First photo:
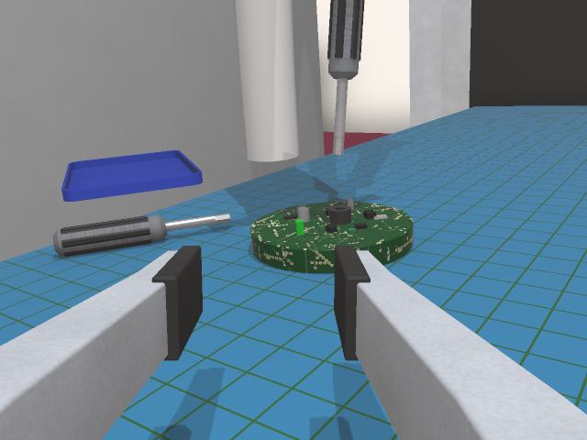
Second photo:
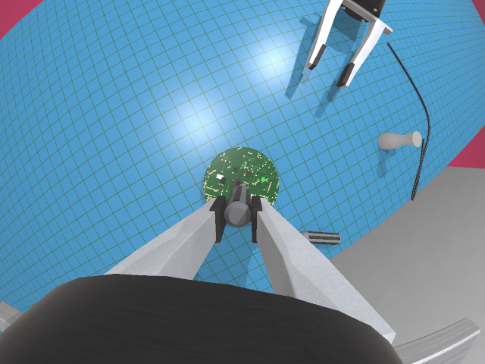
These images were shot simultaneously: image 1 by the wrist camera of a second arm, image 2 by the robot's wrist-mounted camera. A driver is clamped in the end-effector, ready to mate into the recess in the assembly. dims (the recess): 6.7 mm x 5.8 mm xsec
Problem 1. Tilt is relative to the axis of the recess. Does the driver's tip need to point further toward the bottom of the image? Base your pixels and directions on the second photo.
Yes
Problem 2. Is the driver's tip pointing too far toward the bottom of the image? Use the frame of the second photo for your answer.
No
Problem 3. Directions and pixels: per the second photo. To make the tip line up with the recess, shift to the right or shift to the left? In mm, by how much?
Left, 0.5 mm
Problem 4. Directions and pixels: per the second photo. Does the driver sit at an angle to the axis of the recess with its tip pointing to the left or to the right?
Right
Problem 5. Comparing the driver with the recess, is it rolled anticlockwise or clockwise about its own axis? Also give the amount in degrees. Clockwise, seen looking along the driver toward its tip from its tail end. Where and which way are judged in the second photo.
Unclear from this view: probably between 2.0 deg anticlockwise and 43.0 deg anticlockwise. I'd look again from closer, or from another side.
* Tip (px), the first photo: (337, 155)
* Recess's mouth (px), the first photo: (339, 208)
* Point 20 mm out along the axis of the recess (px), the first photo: (338, 173)
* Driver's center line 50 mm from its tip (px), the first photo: (343, 62)
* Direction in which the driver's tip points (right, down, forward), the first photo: [-0.05, 0.99, 0.16]
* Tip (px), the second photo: (242, 185)
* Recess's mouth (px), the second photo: (238, 184)
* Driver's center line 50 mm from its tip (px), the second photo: (240, 196)
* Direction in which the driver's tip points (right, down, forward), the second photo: [0.00, -0.16, 0.99]
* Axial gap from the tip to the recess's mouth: 30.9 mm
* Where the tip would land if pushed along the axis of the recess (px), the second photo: (239, 183)
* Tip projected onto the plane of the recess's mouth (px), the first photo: (340, 208)
